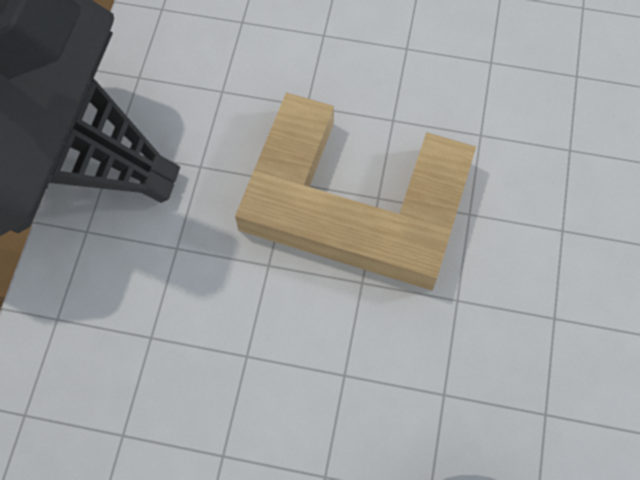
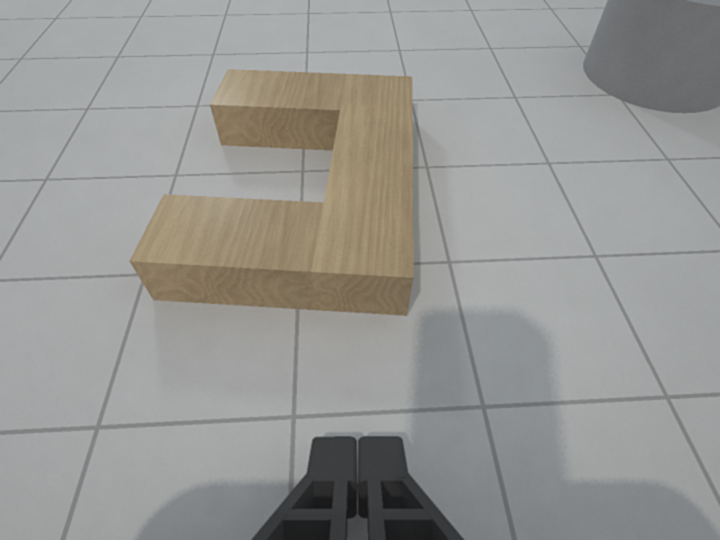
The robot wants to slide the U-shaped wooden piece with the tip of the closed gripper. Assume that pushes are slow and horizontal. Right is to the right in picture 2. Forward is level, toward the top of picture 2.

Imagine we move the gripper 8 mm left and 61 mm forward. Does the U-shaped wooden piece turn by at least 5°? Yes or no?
No
